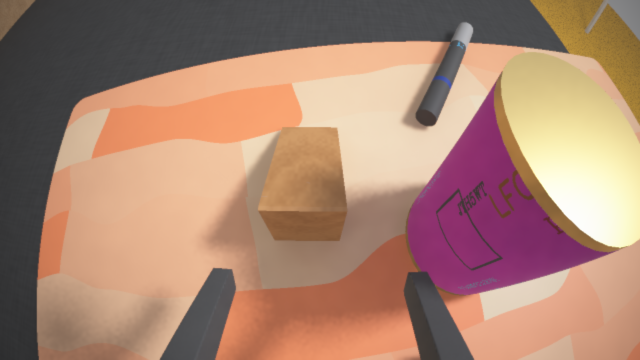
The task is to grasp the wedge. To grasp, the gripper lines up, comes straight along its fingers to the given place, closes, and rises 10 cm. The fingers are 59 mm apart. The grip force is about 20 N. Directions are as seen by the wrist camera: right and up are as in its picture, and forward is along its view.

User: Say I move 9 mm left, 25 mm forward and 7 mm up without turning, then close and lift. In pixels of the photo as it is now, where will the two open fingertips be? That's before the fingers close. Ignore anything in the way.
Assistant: (230, 242) and (369, 246)

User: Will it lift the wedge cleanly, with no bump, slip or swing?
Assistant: No.

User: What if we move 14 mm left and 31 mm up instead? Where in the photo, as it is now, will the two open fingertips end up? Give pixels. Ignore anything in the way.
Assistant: (194, 187) and (369, 191)

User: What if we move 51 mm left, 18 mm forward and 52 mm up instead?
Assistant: (137, 138) and (264, 134)

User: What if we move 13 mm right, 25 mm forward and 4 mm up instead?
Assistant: (280, 251) and (419, 252)

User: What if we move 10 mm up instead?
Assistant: (232, 251) and (407, 254)
